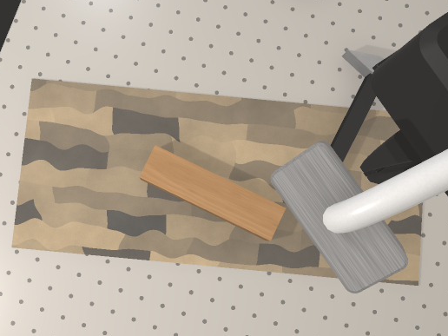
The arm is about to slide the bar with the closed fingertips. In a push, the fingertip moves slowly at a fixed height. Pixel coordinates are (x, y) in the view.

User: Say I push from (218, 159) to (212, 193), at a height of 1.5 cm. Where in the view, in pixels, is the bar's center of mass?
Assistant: (211, 193)

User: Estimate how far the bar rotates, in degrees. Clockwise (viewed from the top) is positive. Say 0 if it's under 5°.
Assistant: 0
